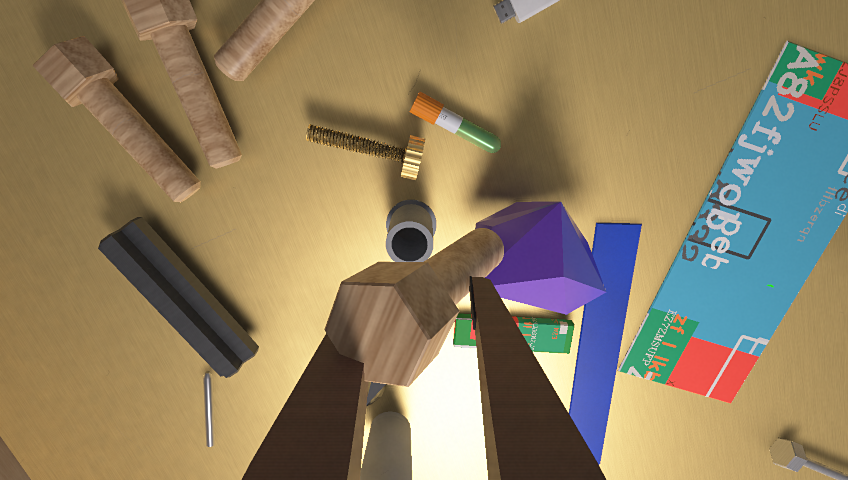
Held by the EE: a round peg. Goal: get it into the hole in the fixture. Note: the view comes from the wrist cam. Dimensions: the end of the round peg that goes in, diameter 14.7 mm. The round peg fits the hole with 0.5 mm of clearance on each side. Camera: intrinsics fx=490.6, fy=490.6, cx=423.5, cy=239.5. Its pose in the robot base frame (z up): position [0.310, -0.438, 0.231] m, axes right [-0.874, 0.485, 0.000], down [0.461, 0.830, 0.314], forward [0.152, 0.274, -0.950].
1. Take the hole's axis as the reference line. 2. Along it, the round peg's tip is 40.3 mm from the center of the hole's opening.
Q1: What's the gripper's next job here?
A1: Swing the round peg's back end 24° right and 6° to the far side, pivoting on its leading end. Move the round peg 29 mm left and 9 mm to the far side. Then push it straight in.
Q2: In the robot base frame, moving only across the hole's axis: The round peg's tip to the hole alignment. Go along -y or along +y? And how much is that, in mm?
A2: 2 mm -y
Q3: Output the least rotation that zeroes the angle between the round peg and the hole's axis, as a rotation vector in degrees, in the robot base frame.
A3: [-15, -20, 0]
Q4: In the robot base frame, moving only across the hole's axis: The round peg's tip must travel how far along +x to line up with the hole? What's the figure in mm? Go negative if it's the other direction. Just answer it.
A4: 30
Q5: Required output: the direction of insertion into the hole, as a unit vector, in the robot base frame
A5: [0.00, 0.00, -1.00]
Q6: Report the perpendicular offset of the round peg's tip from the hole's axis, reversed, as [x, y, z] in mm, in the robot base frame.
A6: [30.0, -2.1, 0.0]
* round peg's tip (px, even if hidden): [485, 247]
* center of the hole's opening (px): [409, 244]
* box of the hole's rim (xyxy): [391, 227, 427, 261]
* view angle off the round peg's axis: 23°
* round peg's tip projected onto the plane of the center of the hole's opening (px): [473, 216]
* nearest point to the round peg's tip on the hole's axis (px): [406, 281]
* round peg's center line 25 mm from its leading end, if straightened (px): [495, 275]
